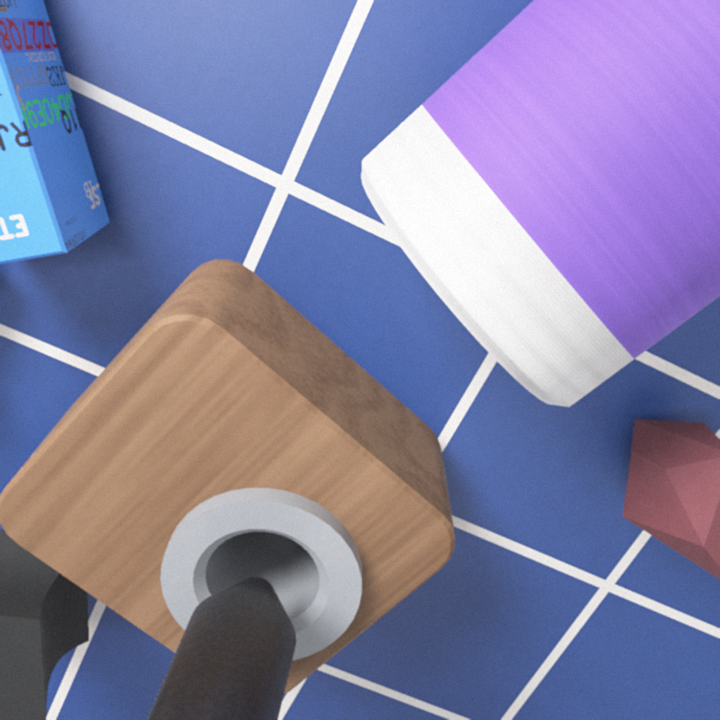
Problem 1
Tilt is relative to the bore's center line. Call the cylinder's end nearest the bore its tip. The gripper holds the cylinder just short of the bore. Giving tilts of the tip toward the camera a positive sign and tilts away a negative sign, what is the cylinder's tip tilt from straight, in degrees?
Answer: +2°

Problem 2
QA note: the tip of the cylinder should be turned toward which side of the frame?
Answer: Left

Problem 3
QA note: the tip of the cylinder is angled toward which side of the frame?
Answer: Right

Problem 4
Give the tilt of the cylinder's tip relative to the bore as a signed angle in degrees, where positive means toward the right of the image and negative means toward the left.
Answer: +5°

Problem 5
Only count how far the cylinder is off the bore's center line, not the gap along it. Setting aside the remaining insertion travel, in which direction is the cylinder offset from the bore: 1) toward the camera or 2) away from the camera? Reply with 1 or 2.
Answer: 1

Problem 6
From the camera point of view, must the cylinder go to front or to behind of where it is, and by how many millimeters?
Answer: To behind, 2.6 mm

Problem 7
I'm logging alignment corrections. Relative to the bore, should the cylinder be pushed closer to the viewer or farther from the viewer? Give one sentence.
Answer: It should be pushed farther from the viewer.
